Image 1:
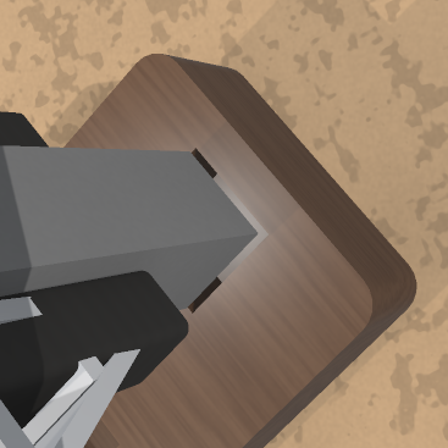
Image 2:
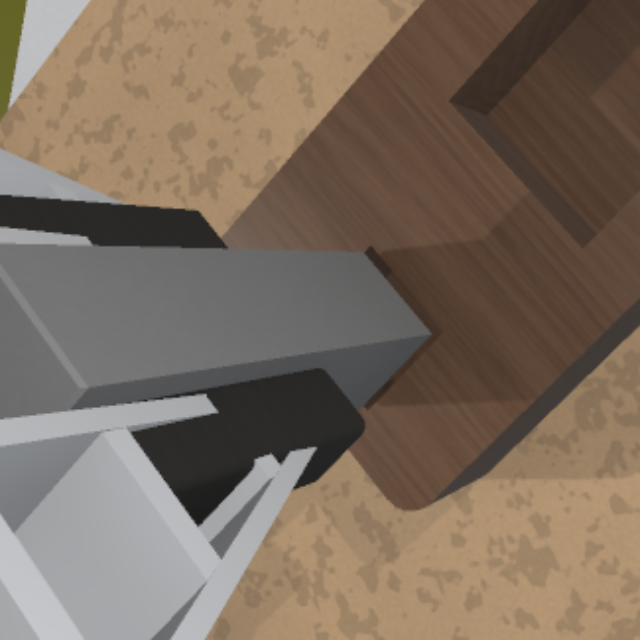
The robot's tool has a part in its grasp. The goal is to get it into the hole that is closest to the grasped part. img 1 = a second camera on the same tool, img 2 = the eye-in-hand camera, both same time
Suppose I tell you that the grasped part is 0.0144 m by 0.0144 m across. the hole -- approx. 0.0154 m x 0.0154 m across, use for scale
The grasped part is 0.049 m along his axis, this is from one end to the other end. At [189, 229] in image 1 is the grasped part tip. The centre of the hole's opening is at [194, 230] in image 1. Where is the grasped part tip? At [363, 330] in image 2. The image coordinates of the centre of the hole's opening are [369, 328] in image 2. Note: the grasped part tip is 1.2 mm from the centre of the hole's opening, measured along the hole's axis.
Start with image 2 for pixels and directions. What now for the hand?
It's lined up and straight, so guide it straight in.
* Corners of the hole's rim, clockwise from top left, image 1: [195, 147], [268, 234], [192, 313], [123, 227]
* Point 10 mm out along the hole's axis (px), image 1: [146, 236]
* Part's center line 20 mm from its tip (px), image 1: [82, 242]
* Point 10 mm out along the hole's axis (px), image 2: [321, 334]
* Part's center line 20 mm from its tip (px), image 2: [255, 344]
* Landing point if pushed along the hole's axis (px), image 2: [368, 329]
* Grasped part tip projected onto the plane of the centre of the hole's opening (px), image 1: [194, 229]
